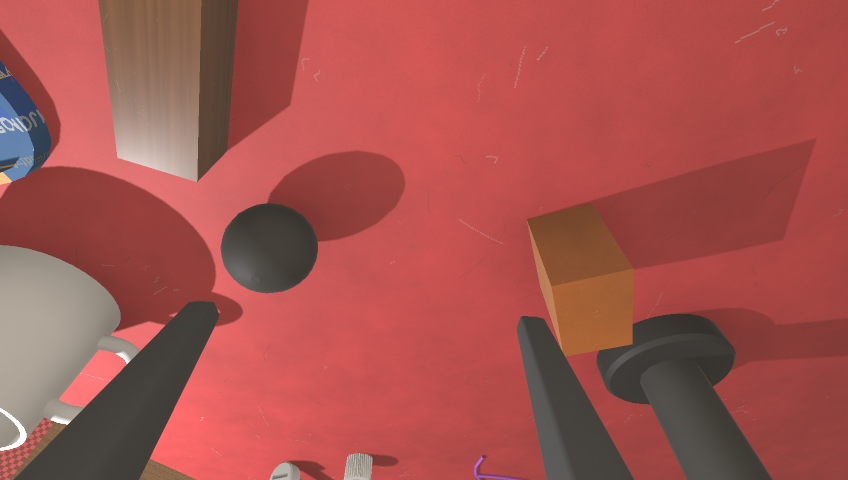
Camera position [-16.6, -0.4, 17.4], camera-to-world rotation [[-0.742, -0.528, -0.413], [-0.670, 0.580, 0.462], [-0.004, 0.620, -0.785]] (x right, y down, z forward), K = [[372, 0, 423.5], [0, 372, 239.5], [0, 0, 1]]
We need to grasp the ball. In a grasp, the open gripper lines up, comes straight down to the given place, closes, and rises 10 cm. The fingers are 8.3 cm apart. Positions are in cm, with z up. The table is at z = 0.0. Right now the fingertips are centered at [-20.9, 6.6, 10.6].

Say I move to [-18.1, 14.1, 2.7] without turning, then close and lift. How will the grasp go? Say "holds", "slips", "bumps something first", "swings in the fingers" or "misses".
holds

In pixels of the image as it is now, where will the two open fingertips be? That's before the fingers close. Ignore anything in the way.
[169, 236] and [336, 245]

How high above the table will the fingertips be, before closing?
2.7 cm

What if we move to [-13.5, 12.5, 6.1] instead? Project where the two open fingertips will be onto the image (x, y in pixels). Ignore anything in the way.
[2, 200] and [237, 213]

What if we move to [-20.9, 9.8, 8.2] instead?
[210, 301] and [438, 312]

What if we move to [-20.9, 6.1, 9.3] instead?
[244, 265] and [521, 279]

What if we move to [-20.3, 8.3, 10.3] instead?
[177, 320] and [459, 332]

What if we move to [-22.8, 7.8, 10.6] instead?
[260, 355] and [527, 366]

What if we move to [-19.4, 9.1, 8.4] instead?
[172, 274] and [419, 286]

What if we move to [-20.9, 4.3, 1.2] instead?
[332, 119] and [518, 131]
